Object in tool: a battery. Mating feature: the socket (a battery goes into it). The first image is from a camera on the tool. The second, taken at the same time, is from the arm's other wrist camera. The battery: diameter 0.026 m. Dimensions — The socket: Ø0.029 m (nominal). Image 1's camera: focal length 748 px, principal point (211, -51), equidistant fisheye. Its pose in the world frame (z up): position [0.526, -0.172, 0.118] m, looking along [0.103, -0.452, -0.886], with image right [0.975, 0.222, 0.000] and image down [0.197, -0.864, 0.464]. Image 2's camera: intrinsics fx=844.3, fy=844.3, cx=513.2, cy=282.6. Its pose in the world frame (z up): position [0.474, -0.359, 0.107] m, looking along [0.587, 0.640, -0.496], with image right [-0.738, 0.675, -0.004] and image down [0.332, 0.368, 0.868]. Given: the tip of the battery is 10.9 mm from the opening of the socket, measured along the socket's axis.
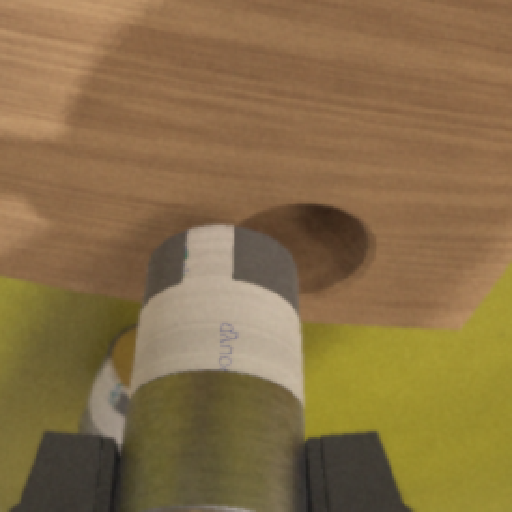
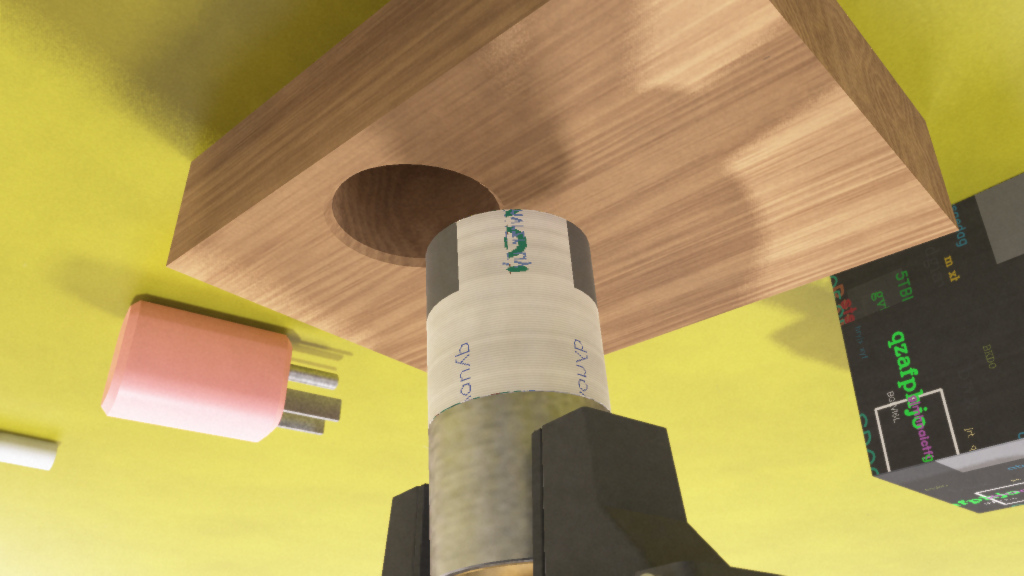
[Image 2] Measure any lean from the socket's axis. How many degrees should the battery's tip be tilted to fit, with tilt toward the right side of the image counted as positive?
4°
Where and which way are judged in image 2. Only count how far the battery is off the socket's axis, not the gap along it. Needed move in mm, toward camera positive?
-7.8 mm
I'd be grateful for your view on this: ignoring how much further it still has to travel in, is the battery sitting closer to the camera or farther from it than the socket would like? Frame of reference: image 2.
closer
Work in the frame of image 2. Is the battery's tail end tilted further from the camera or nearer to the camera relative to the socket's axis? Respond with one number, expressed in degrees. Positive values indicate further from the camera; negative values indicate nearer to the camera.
-1
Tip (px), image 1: (222, 274)
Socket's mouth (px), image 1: (295, 257)
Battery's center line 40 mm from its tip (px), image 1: (211, 480)
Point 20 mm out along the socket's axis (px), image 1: (304, 343)
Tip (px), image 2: (507, 254)
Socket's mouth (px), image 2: (416, 220)
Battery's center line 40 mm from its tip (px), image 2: (525, 505)
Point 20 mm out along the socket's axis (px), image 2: (409, 324)
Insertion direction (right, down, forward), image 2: [0.00, -0.87, 0.50]
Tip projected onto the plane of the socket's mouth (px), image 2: (508, 198)
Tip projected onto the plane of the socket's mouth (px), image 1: (221, 228)
